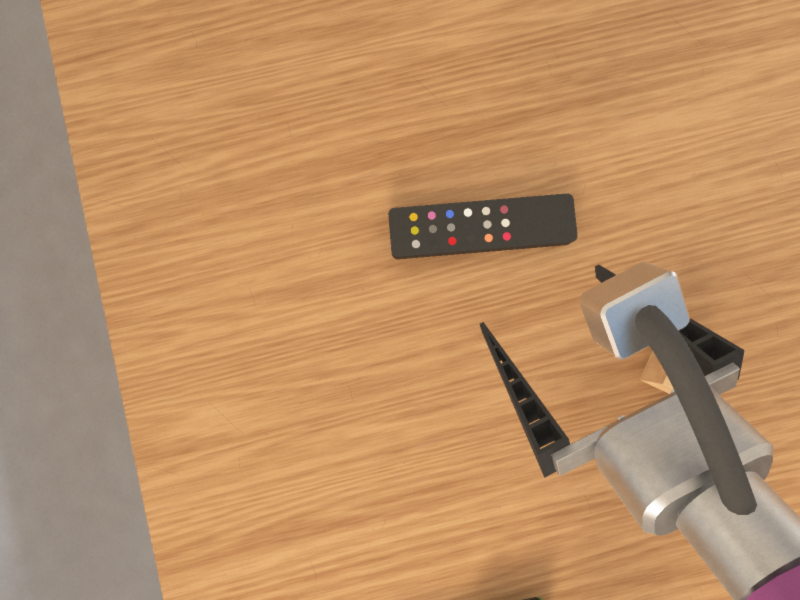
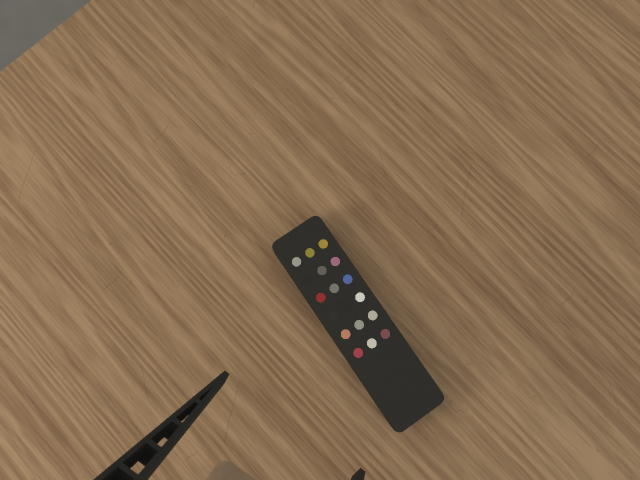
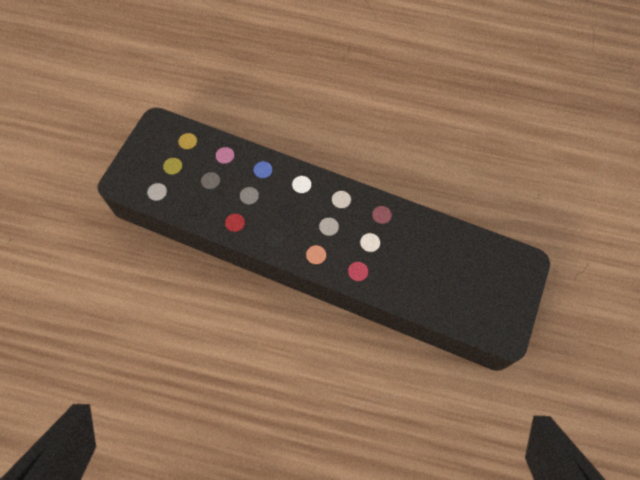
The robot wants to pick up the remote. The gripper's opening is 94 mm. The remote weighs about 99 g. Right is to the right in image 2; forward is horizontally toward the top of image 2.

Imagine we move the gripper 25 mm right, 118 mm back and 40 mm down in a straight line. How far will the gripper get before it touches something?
All the way
